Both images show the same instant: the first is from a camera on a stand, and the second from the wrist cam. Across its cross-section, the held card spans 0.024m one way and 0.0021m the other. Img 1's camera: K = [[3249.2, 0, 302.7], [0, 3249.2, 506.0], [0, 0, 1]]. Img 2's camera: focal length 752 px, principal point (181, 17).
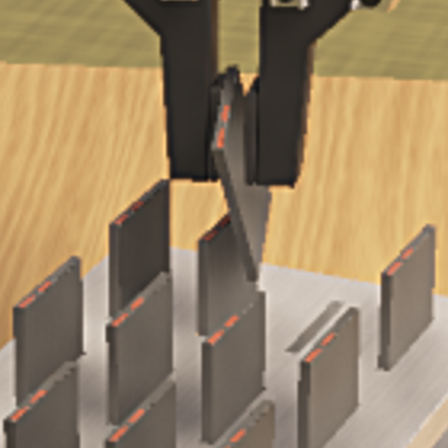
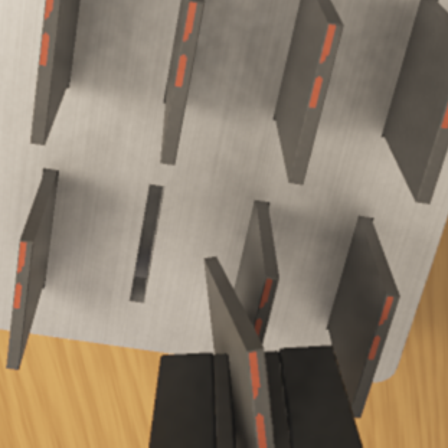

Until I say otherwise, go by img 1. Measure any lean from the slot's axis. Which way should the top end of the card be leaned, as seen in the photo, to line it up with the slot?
Right
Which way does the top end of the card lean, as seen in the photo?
Left
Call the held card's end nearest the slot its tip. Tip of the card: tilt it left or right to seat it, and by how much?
Left by 12°
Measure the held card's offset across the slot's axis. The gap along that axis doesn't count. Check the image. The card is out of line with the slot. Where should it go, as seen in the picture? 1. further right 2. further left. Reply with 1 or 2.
1
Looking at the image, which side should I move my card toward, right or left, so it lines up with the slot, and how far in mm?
Right, 10.7 mm
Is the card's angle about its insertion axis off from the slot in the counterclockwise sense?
Yes.
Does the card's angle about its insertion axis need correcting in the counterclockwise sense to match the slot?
No.
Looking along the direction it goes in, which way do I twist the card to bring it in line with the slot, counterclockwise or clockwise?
Twist it 15° clockwise.
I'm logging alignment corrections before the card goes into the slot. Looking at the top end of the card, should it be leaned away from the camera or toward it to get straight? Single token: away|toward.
away
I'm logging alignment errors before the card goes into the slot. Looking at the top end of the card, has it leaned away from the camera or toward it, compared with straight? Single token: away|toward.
toward
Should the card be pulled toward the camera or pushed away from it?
pulled
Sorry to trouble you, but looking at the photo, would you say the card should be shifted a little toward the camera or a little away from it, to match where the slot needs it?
toward
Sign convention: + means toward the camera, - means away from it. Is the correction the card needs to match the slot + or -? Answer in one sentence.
The correction is +.
